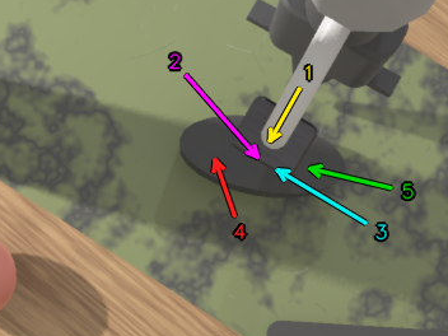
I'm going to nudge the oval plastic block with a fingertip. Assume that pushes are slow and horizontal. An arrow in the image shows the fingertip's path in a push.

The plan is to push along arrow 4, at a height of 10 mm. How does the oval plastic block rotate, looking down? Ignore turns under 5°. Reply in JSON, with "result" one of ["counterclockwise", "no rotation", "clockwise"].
{"result": "clockwise"}
